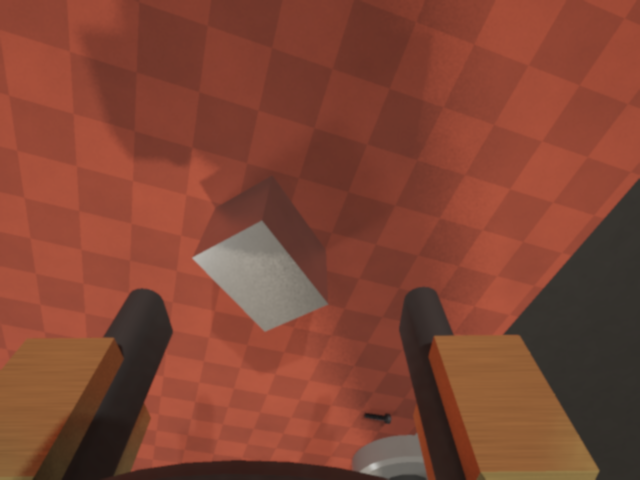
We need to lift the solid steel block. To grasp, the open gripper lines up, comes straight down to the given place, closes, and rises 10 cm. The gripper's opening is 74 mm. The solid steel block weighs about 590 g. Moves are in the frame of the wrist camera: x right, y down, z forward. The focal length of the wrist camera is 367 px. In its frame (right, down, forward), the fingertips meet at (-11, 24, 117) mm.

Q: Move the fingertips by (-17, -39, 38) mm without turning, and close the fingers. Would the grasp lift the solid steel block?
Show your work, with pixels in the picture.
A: Open fingertips: (164, 204) and (340, 204)
Their height above the table: 27 mm
Way in: clear.
The fingers overlap it by 15 mm from their tips.
They meet a corner or a slope.
That's too steep for friction to hold.
Answer: No
